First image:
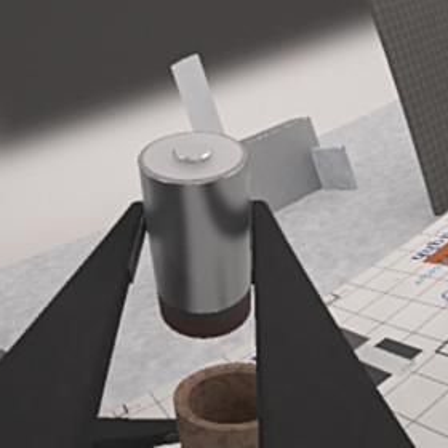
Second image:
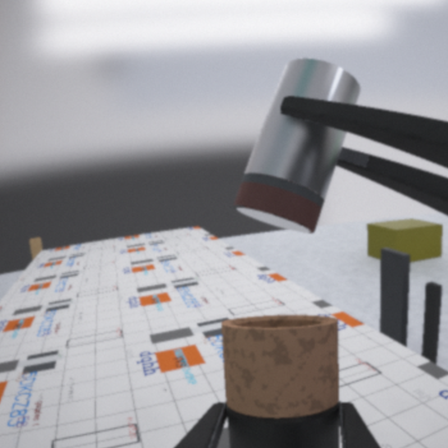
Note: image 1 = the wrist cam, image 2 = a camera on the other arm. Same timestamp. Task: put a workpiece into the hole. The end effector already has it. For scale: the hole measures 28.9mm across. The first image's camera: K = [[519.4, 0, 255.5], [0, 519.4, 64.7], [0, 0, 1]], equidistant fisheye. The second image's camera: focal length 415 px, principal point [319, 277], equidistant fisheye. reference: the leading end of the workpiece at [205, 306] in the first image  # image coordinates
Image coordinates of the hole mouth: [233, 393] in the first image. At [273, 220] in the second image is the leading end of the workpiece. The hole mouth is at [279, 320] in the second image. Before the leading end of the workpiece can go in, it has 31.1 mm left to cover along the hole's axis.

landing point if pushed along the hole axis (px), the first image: [215, 393]
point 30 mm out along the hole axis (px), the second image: [277, 226]
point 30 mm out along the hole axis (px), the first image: [225, 310]
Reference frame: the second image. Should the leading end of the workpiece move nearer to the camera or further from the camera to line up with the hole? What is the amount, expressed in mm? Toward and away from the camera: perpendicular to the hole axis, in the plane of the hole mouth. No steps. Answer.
5.6 mm further
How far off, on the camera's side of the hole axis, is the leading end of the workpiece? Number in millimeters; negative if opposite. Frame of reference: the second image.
5.6
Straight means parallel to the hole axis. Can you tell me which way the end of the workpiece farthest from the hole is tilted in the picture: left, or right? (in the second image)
Right
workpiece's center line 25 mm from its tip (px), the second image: [298, 145]
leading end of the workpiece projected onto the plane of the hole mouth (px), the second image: [275, 323]
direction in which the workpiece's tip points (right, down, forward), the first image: [0.01, 0.95, 0.32]
